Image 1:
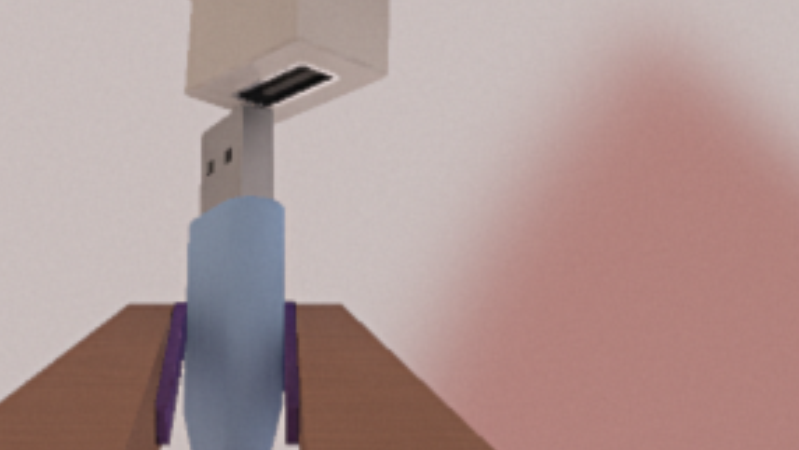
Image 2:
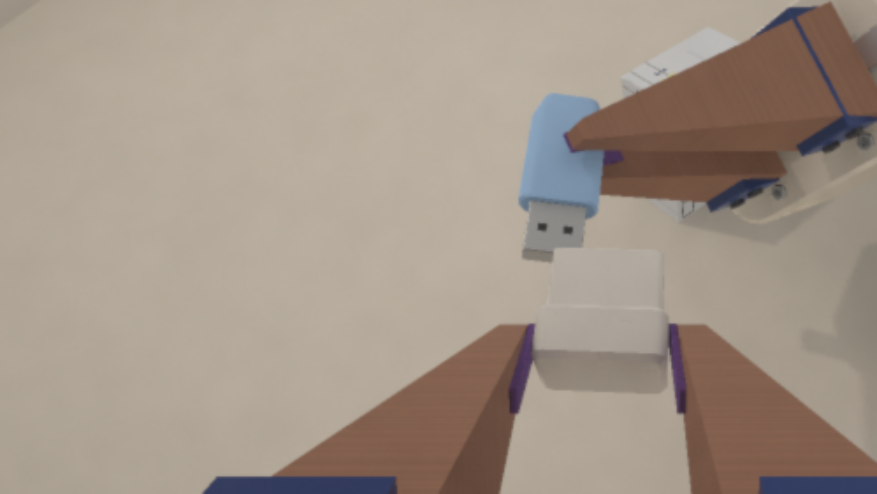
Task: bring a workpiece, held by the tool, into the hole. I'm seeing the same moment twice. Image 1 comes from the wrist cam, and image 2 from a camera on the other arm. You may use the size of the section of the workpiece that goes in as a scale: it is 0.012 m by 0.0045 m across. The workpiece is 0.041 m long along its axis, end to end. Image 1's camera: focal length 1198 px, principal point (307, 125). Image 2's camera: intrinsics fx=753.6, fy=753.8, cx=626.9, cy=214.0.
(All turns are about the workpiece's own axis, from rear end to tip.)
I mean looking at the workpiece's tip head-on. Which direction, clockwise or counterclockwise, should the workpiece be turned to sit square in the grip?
Clockwise
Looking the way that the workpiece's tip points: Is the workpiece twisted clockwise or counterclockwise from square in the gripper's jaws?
Clockwise
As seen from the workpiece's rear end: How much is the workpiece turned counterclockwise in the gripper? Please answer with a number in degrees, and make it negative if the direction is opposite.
-27
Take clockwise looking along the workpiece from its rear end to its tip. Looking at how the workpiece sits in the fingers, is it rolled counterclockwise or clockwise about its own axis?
Clockwise
